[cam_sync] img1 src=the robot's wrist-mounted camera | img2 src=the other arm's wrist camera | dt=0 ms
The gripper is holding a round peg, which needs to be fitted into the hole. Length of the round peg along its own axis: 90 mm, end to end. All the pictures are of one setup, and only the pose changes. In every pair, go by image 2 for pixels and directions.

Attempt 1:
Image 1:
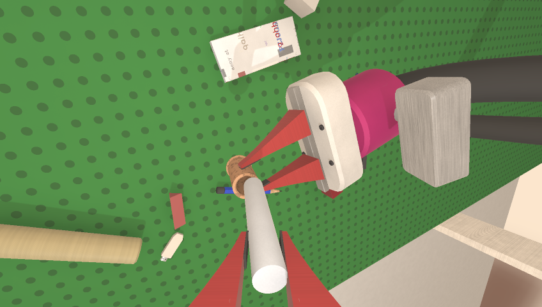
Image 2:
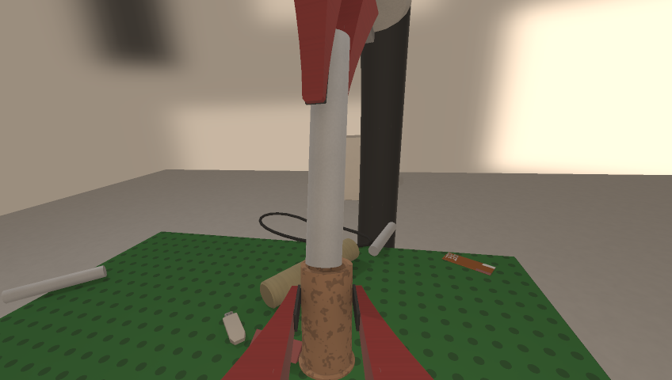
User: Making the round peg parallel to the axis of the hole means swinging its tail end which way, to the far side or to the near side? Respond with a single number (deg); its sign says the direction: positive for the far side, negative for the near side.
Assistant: -6
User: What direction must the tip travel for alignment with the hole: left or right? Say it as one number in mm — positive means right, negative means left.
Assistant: +1
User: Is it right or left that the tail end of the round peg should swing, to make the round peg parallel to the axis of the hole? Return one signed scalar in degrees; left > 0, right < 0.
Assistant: +2
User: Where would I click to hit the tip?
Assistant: (323, 263)
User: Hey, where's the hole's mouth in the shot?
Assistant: (326, 264)
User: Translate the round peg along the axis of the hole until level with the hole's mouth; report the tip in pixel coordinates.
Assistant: (323, 268)

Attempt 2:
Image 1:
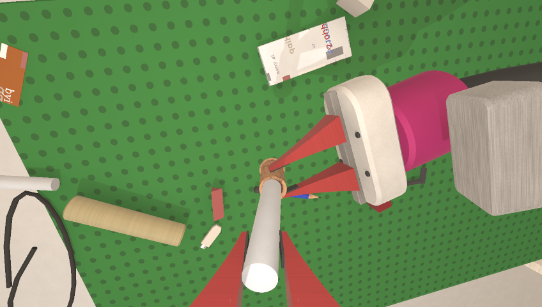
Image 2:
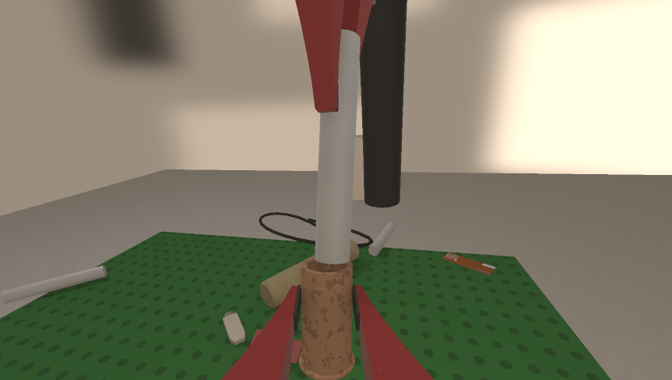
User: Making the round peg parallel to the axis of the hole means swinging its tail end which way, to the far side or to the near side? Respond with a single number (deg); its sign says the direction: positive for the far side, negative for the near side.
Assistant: -3
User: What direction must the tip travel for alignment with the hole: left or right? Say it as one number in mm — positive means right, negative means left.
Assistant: -2
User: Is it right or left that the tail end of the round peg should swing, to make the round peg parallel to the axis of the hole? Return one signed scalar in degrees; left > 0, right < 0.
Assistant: +2
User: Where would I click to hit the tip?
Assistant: (332, 258)
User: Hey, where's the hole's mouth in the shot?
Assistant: (326, 264)
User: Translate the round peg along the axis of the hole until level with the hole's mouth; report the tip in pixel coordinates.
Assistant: (332, 263)

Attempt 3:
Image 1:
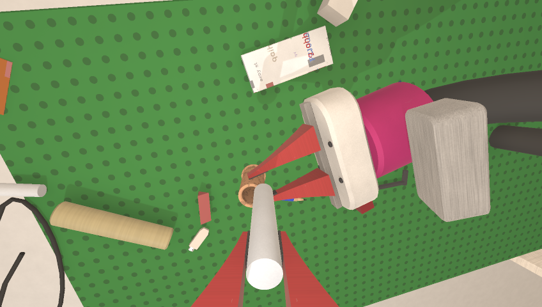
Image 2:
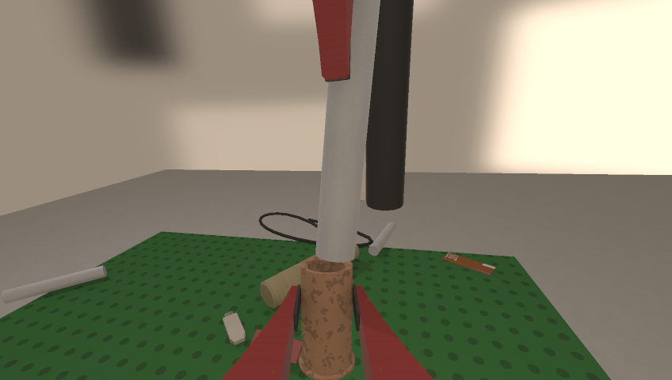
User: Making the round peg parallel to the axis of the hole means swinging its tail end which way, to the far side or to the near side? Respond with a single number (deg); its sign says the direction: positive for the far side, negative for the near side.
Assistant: +2
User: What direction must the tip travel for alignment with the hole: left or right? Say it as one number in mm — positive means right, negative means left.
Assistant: -3
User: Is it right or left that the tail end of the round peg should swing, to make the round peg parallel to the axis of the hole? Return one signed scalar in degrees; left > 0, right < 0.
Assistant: +5
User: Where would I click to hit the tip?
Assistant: (335, 254)
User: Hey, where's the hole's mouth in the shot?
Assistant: (326, 264)
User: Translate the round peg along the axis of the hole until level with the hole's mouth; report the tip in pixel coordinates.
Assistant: (335, 275)

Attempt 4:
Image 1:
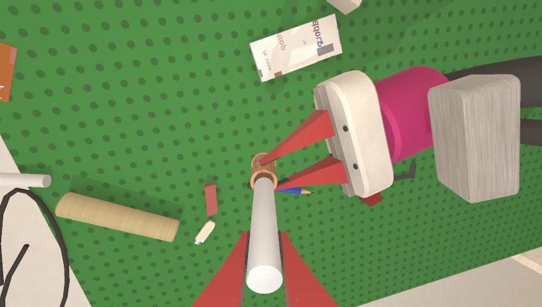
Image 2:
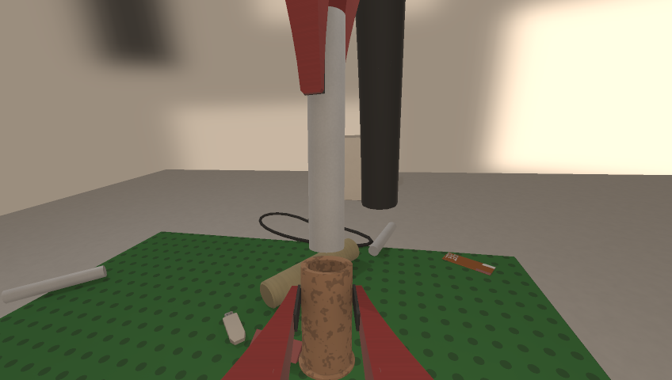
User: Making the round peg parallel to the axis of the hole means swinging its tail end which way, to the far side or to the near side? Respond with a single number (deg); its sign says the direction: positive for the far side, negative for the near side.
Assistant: 0
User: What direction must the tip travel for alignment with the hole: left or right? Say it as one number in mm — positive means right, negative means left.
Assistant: 0
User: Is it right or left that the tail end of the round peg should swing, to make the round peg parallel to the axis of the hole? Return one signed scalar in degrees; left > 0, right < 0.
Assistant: 0
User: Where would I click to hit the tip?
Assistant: (326, 247)
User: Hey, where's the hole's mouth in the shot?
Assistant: (326, 264)
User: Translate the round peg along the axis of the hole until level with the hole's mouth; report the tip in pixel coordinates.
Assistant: (326, 264)

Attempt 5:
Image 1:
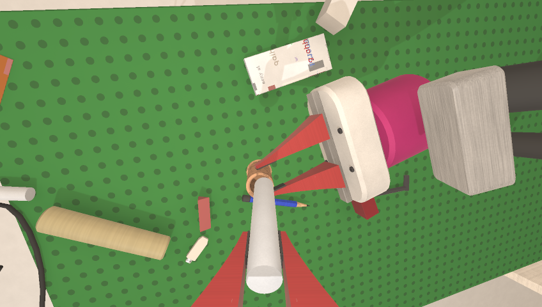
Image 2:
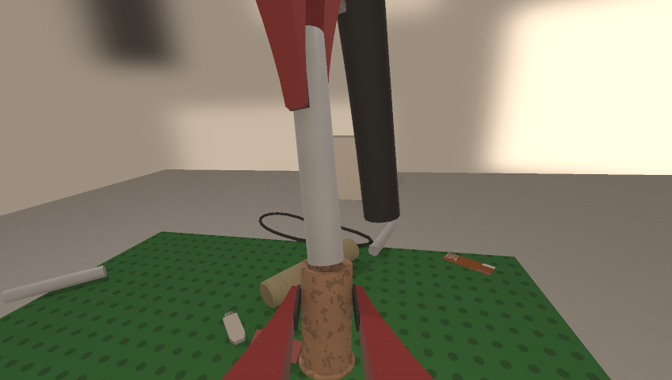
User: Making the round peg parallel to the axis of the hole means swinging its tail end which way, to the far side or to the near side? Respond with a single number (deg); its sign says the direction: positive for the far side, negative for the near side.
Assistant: -4
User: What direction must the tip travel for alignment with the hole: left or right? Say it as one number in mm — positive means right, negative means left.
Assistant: 0
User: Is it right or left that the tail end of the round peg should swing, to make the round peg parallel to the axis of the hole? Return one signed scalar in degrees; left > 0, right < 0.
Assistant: -5
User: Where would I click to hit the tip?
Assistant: (325, 260)
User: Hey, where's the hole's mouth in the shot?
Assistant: (326, 264)
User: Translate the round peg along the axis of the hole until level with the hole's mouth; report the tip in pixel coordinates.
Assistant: (325, 266)
